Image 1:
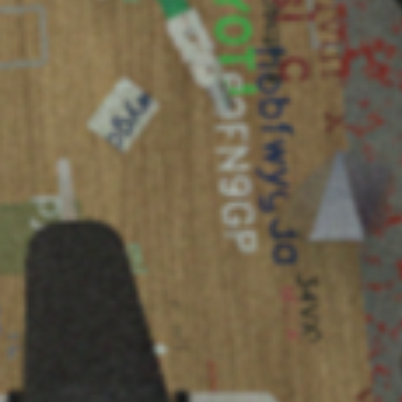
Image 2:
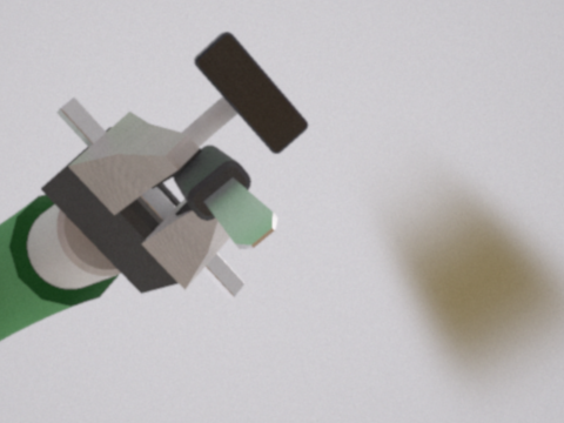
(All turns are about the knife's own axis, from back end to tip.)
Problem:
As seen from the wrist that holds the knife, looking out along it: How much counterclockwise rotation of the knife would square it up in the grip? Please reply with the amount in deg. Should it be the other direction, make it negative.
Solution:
-2

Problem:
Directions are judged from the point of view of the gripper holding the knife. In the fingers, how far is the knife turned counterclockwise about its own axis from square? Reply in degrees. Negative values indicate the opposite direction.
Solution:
2

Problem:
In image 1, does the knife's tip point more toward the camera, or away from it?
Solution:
away
